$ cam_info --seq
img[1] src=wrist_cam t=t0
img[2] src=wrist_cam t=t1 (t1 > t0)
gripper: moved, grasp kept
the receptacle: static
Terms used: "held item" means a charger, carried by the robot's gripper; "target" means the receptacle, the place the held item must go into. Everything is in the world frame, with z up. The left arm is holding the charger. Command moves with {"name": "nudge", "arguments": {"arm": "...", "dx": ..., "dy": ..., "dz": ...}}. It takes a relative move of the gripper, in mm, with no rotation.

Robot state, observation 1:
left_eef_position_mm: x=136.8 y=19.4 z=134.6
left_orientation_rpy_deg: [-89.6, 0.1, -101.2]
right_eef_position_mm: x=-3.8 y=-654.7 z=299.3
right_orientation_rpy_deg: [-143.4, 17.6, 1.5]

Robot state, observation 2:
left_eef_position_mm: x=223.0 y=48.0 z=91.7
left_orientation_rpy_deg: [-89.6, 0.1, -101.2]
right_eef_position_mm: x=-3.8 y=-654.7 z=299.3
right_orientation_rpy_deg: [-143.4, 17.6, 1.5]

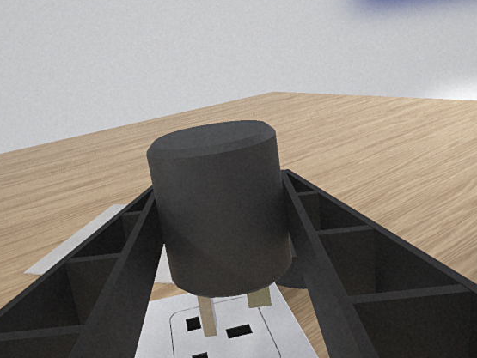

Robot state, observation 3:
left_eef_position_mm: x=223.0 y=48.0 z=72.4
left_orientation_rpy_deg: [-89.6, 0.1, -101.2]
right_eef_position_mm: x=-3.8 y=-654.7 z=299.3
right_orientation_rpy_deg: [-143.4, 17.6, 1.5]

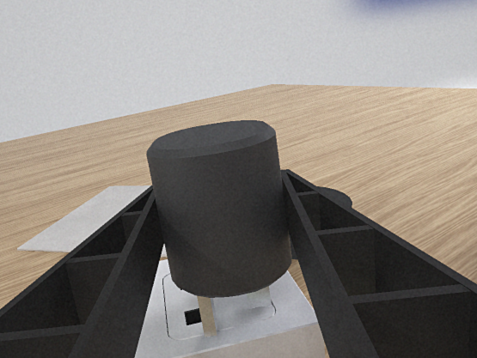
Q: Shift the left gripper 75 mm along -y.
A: {"name": "nudge", "arguments": {"arm": "left", "dx": 0.0, "dy": -75.0, "dz": 0.0}}

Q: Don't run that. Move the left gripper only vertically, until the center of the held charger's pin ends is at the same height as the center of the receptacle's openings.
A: {"name": "nudge", "arguments": {"arm": "left", "dx": 0.0, "dy": 0.0, "dz": -1.0}}
